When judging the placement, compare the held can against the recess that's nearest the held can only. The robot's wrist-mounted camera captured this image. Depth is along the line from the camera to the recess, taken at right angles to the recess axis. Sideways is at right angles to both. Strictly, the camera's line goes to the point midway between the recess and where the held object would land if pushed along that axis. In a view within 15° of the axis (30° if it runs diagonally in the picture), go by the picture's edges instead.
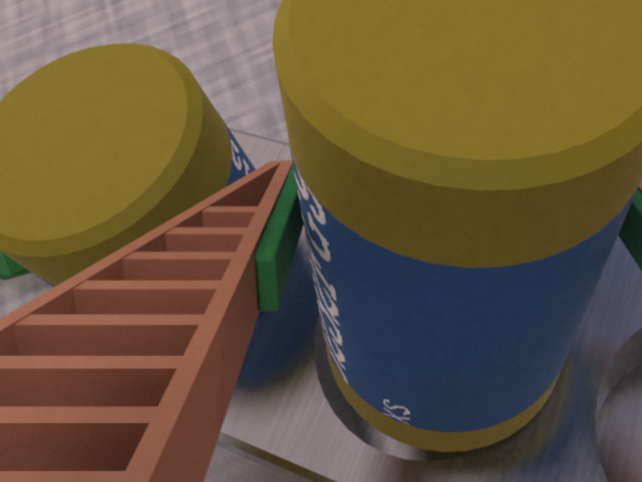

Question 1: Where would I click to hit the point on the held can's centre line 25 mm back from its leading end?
(450, 268)
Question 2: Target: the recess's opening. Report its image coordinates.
(428, 333)
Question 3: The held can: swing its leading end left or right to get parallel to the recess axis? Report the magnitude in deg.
11.8 degrees right
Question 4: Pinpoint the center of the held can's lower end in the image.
(443, 333)
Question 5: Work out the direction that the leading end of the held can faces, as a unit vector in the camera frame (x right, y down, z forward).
[0.00, 0.64, 0.77]
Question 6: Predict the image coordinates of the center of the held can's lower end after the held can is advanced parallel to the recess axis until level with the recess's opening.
(448, 346)
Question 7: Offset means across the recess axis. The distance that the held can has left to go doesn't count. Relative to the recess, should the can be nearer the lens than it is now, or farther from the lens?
Farther
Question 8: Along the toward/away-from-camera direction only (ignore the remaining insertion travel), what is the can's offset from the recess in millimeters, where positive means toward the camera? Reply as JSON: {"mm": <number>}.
{"mm": 4.2}
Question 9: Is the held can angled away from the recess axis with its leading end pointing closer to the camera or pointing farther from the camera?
Closer
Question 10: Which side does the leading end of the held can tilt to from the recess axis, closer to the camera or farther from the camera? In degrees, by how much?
2.0 degrees closer
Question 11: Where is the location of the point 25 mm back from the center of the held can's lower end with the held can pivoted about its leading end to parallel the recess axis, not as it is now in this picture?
(423, 283)
